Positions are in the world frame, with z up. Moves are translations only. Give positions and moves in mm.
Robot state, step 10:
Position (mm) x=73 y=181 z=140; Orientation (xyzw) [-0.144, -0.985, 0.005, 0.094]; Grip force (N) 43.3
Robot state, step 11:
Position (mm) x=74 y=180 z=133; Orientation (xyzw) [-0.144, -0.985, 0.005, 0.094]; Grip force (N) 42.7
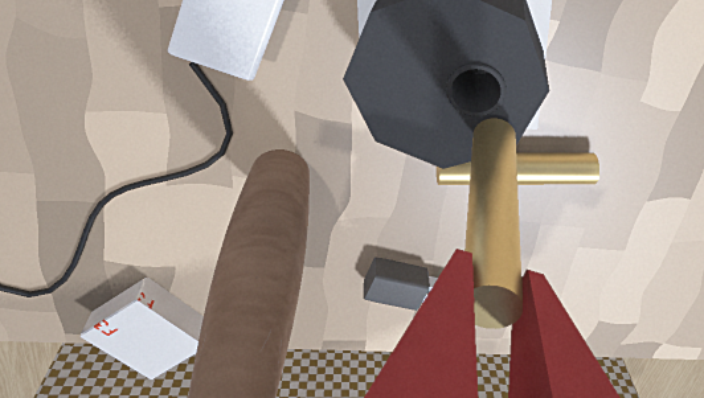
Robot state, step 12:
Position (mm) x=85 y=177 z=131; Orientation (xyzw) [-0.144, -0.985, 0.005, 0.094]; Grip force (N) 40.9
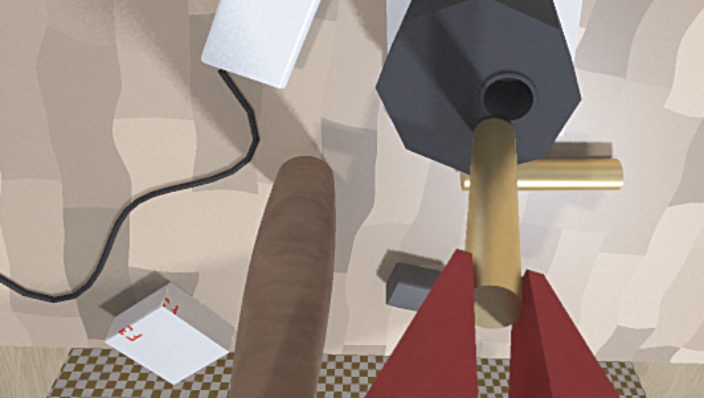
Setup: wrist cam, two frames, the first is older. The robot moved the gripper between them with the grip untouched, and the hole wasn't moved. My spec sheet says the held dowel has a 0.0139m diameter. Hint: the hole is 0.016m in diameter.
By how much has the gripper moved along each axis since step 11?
x=11 y=-3 z=-2

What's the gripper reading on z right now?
131
